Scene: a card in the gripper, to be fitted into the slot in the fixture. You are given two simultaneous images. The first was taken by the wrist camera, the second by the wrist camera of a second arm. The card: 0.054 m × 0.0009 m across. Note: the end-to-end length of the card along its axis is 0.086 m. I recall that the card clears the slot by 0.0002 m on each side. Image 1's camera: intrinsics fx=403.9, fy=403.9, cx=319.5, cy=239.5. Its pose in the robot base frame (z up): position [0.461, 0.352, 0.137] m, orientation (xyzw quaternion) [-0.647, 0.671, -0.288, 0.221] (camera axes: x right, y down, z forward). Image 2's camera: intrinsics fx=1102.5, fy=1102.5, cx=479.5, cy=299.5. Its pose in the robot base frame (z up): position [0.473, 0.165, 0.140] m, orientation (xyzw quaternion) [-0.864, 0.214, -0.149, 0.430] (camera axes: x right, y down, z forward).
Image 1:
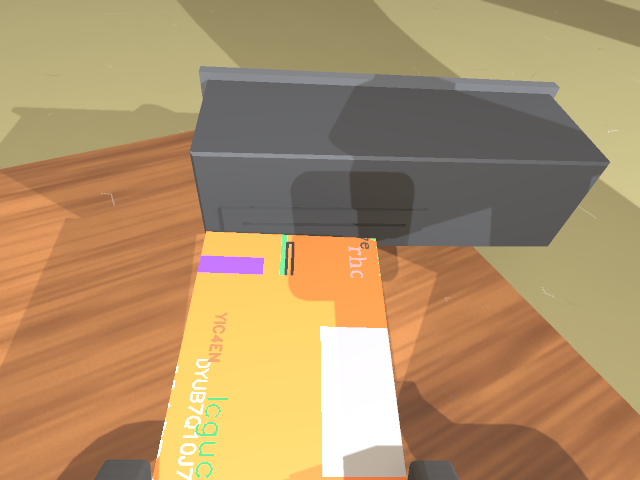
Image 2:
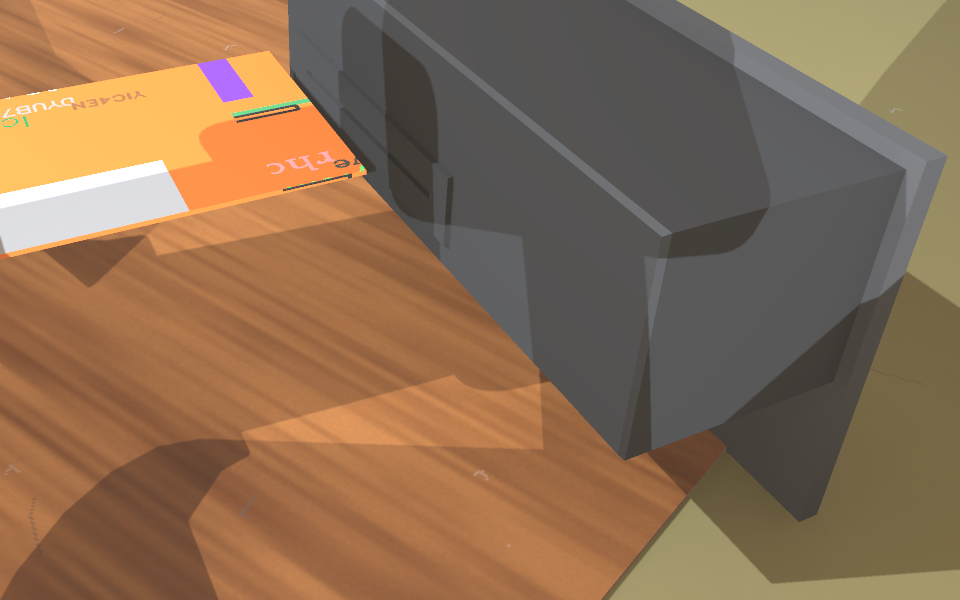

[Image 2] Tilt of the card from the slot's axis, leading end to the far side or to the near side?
near side

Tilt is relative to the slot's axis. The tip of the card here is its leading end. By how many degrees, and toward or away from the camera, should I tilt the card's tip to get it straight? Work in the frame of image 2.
4 degrees, away from the camera.
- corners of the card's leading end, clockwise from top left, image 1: x=210, y=231, x=371, y=237, x=371, y=239, x=211, y=233

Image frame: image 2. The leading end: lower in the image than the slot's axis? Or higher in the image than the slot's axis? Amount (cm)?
higher, 0.6 cm

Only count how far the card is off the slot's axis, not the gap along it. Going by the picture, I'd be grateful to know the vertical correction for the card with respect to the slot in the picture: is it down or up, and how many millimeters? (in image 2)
Down, 6 mm
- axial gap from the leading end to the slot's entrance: 0.5 cm
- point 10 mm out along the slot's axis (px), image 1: x=328, y=247
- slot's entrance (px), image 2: x=362, y=127

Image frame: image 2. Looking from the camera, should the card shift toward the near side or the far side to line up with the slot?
Near side

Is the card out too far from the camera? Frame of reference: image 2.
Yes
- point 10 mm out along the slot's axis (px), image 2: x=313, y=137
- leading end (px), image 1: x=292, y=235

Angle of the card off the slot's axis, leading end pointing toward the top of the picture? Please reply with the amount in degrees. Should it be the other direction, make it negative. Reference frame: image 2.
1
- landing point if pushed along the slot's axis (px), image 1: x=291, y=224
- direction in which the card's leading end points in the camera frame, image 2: [0.89, -0.26, 0.37]
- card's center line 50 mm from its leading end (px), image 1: x=285, y=394
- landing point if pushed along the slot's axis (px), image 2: x=338, y=102
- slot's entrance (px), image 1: x=325, y=224
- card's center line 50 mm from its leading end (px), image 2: x=49, y=161
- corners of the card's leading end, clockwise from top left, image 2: x=272, y=53, x=364, y=166, x=364, y=170, x=272, y=57
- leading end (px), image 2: x=314, y=107

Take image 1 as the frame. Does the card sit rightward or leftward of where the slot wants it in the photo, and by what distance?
Leftward, 11 mm
